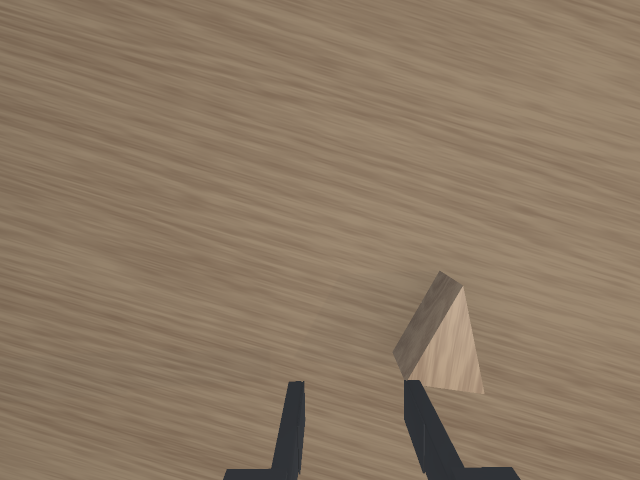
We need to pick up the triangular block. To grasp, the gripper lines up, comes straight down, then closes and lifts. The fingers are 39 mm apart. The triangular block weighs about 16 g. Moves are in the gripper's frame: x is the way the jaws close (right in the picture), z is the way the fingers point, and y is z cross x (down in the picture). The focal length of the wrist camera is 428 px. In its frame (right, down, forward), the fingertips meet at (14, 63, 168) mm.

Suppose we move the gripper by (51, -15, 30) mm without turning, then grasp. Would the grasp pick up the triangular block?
No.

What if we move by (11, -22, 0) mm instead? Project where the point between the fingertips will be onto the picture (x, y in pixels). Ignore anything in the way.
(381, 345)
